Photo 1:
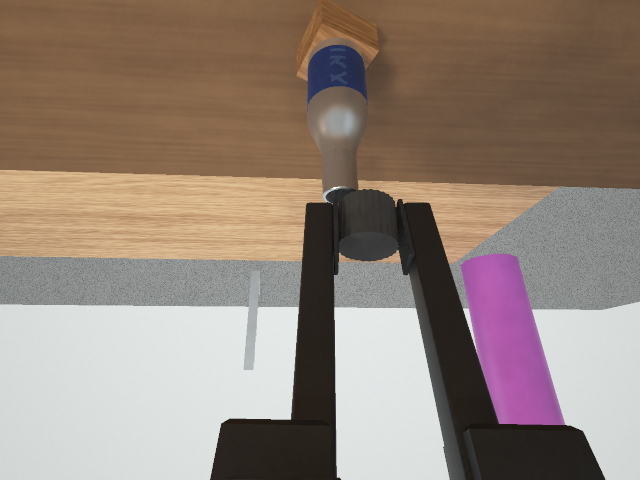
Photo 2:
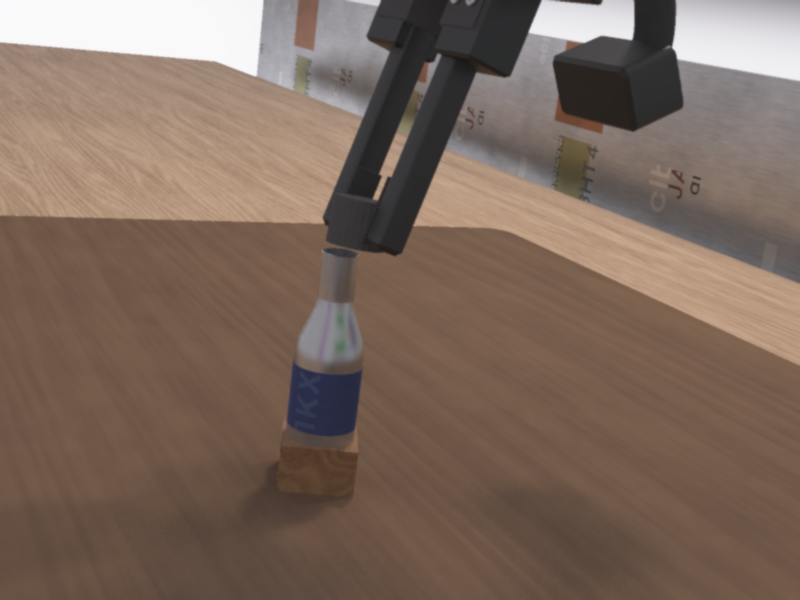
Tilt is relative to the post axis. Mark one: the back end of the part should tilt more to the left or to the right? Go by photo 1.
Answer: right

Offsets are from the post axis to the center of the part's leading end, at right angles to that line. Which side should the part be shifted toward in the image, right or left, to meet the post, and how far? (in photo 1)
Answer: Left, 7.8 mm

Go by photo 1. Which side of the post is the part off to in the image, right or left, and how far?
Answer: Right, 7.8 mm

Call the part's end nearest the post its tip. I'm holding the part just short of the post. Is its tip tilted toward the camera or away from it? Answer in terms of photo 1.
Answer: Away from the camera.

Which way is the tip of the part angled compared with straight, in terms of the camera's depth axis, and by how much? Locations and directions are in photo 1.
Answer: Away from the camera, 8°

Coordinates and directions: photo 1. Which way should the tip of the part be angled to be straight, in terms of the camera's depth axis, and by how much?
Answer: Toward the camera, 8°
